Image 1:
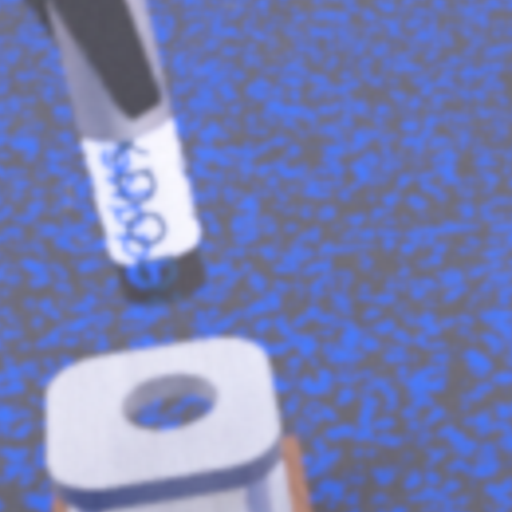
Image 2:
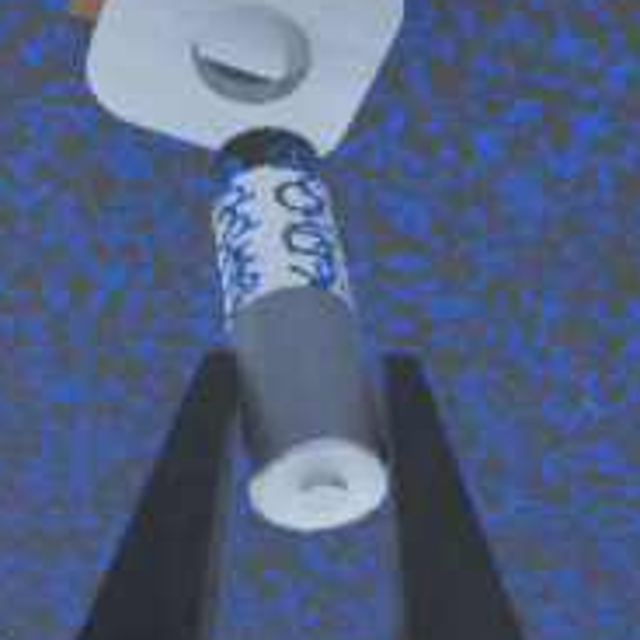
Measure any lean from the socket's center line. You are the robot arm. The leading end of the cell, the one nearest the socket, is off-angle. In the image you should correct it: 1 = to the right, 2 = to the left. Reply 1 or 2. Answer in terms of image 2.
1

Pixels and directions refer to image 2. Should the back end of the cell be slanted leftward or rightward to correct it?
It should be slanted leftward.

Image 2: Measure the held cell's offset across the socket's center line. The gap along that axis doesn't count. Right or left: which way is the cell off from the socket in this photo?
It's off to the right.

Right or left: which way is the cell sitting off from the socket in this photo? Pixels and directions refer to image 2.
right

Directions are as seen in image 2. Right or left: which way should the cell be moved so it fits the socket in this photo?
left

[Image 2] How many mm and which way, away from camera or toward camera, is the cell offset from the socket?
3.3 mm away from the camera.

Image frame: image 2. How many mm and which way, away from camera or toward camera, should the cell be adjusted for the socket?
3.3 mm toward the camera.
